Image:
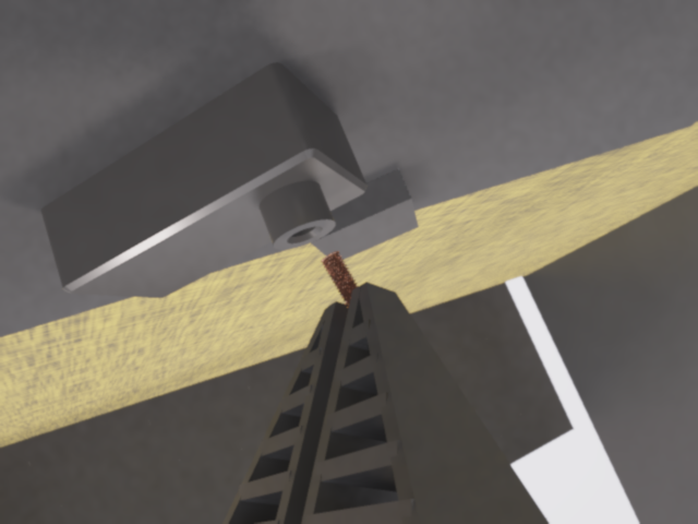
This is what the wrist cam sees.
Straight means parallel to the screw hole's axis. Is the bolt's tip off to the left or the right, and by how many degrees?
The left, 8°

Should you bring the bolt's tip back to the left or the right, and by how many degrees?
The right, 8°

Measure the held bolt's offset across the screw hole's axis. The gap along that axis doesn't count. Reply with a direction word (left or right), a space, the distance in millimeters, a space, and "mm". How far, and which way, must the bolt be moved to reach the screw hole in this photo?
left 3.5 mm

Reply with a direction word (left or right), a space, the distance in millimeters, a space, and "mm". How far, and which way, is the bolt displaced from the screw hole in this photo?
right 3.5 mm

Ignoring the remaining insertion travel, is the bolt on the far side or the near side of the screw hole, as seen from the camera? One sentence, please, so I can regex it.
It is on the far side.

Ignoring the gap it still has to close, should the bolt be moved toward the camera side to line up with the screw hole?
Yes
